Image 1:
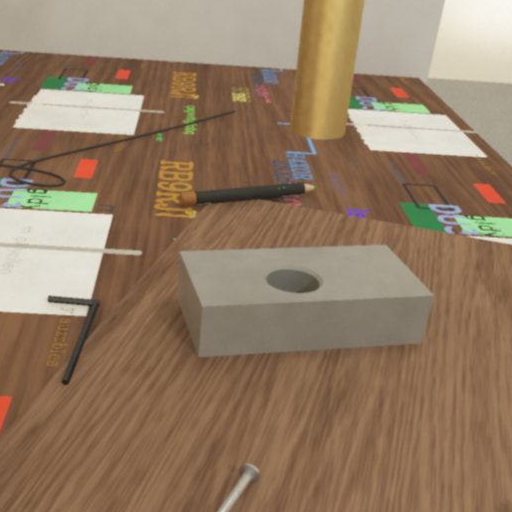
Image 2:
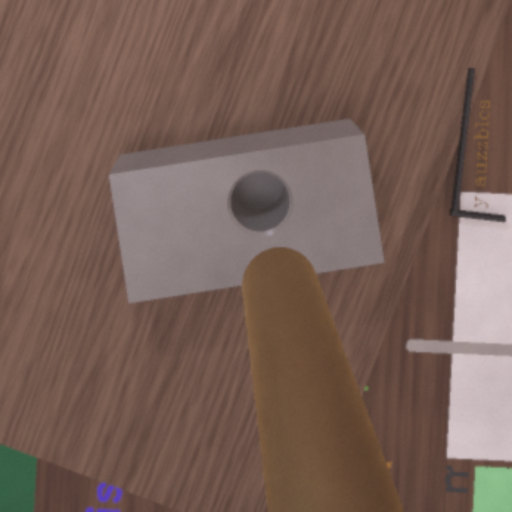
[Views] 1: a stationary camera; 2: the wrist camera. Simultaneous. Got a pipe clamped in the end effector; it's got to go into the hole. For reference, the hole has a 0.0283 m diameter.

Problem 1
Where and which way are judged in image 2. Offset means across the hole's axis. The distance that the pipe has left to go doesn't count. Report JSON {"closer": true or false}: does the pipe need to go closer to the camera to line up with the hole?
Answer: {"closer": false}
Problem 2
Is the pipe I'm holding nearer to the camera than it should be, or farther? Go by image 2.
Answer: It's nearer than it should be.
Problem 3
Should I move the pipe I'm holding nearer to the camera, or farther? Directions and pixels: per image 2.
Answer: I should move it farther.
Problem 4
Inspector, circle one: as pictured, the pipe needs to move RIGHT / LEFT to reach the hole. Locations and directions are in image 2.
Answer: Left
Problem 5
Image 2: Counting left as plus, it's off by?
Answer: -1.3 mm
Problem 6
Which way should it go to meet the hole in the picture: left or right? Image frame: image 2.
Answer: Left
